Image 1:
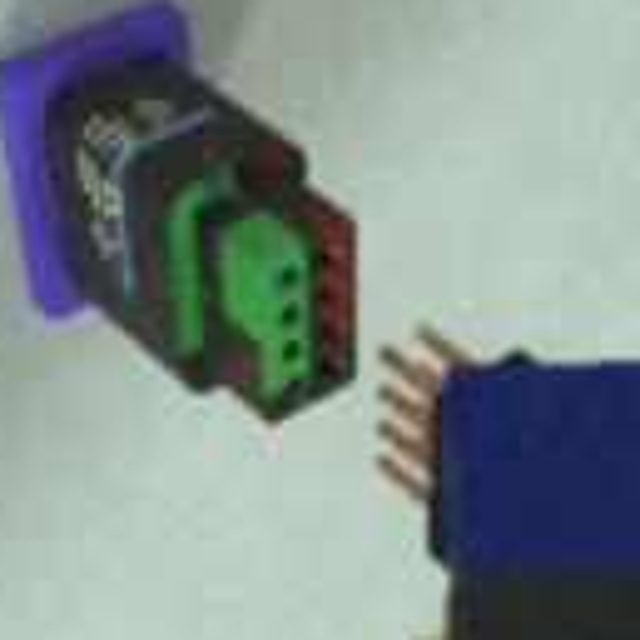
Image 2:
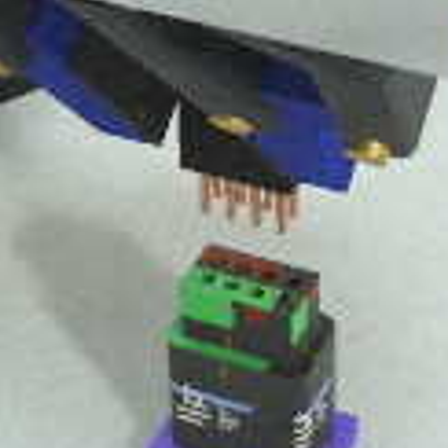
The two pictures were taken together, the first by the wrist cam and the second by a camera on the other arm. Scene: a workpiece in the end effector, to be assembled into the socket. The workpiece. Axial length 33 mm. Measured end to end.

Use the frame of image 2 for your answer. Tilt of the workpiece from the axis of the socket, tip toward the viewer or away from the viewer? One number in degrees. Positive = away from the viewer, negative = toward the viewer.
0

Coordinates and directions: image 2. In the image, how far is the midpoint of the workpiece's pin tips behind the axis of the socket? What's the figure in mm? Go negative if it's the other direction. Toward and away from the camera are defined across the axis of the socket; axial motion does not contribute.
0

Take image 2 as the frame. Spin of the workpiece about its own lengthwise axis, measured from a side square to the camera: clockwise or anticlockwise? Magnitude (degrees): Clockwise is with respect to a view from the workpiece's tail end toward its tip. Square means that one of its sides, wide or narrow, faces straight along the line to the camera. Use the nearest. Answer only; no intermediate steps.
26° clockwise
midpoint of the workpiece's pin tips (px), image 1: (401, 398)
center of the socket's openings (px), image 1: (310, 324)
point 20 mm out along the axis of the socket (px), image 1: (486, 463)
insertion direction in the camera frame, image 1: [-0.62, -0.56, 0.55]
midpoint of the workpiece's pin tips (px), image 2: (249, 212)
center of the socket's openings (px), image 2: (250, 279)
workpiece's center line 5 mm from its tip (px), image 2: (248, 180)
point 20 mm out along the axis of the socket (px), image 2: (247, 153)
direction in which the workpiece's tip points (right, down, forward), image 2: [-0.01, 0.88, 0.47]
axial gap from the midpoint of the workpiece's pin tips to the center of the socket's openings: 11 mm
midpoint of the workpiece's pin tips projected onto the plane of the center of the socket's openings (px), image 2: (251, 279)
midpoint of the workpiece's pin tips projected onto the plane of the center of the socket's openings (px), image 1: (310, 326)
